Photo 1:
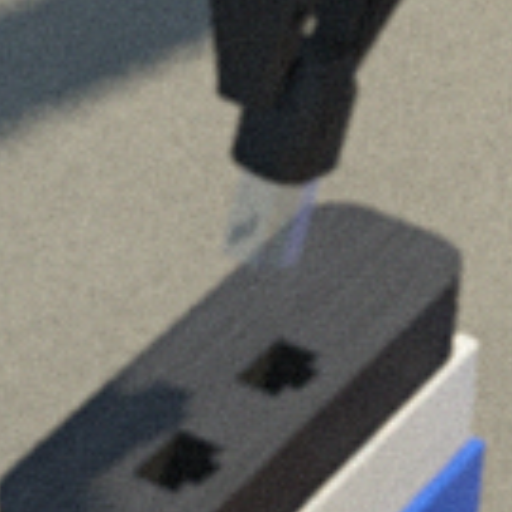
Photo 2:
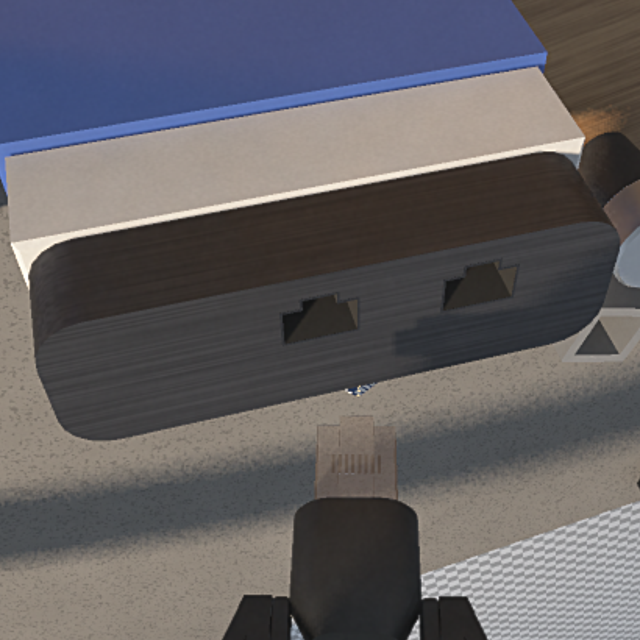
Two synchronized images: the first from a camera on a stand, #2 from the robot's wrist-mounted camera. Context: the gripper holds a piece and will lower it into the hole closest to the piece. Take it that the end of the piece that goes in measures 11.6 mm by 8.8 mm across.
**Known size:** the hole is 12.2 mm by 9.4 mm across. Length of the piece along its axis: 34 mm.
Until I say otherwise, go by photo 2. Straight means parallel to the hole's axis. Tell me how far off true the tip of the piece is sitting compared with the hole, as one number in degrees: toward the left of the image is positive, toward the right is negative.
-15°

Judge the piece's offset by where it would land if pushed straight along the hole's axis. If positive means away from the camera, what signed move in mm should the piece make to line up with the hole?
-3.8 mm

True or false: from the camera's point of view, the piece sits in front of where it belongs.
False

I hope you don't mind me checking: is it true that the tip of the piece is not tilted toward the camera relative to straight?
Yes

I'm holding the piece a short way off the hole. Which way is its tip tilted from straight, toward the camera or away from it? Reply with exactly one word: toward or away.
away

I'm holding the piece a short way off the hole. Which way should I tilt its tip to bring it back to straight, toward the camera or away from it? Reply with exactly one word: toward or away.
toward
